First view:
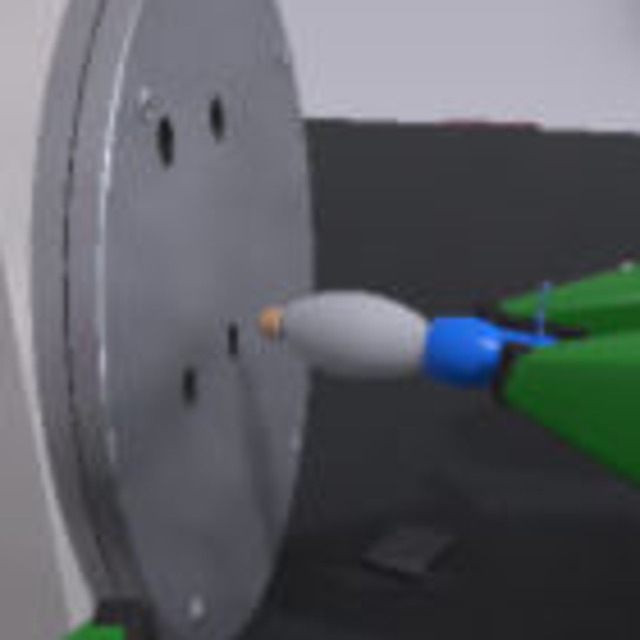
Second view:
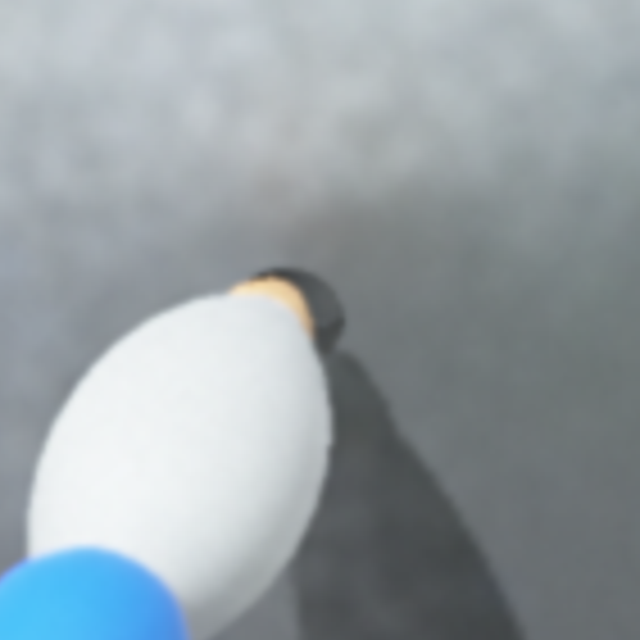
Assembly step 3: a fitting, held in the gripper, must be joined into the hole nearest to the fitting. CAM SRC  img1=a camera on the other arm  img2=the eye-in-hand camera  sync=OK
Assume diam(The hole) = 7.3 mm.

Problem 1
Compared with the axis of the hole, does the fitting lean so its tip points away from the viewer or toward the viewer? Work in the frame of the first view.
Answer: away
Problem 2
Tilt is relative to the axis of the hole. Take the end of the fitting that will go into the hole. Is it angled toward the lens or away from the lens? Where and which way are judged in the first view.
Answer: Away from the lens
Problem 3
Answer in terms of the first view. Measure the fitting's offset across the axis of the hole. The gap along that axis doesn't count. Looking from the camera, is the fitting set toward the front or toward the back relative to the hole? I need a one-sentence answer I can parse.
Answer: It is set toward the front.
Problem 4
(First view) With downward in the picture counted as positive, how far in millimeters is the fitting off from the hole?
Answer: -4.2 mm
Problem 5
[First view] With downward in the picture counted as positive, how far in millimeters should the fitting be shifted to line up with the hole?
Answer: +4.2 mm
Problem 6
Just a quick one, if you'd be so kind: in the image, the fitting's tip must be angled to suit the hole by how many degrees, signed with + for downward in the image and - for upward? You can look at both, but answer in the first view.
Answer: +4°
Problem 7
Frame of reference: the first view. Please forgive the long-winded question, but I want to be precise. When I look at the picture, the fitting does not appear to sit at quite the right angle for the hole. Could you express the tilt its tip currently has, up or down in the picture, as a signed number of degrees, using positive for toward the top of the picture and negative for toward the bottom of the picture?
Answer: +4°
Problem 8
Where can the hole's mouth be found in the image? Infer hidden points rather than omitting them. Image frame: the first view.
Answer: (232, 340)
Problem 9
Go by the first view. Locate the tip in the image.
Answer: (262, 321)
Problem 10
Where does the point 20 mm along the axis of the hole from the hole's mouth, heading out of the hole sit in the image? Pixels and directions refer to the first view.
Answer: (328, 348)
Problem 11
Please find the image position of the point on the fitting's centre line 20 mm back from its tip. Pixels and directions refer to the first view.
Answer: (358, 336)
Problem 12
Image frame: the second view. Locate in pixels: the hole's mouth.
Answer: (289, 317)
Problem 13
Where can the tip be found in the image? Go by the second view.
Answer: (275, 307)
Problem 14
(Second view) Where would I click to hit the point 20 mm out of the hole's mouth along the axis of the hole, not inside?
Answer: (220, 468)
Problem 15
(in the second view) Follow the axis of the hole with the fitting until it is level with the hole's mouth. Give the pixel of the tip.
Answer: (296, 262)
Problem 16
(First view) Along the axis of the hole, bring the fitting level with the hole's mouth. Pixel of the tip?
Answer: (231, 319)
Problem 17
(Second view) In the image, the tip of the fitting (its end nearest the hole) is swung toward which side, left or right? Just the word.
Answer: right
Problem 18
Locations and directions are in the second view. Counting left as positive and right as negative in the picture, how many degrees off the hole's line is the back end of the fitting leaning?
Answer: 2°
